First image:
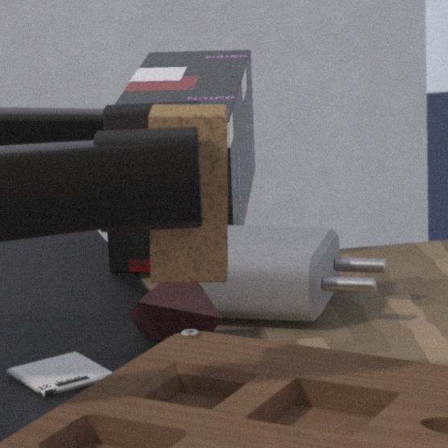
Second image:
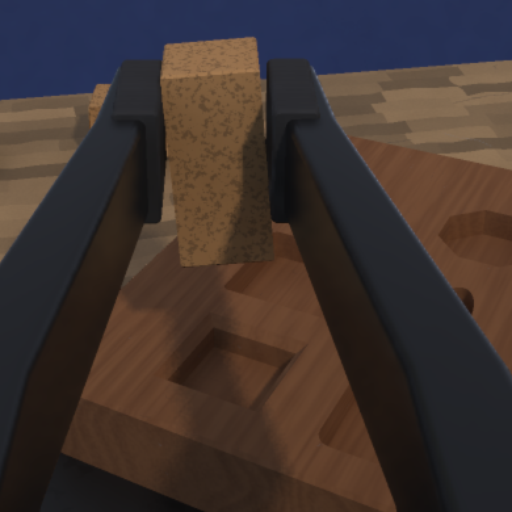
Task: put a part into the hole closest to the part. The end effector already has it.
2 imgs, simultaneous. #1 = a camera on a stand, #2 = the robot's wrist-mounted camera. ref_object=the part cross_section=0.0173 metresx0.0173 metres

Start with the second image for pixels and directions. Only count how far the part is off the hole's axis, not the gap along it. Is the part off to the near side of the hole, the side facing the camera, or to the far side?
far

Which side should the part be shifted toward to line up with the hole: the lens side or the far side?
the lens side

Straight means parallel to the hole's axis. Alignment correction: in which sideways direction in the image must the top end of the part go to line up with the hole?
Right

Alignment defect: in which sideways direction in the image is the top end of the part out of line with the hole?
Left

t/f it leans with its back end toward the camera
false

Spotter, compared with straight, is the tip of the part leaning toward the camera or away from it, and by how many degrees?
Toward the camera, 2°

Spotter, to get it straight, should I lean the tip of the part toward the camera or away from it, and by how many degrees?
Away from the camera, 2°

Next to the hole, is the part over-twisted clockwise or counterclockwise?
counterclockwise

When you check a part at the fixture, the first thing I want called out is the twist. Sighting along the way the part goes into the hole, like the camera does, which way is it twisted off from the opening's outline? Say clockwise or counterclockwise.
counterclockwise

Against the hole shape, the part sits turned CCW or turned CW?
CCW
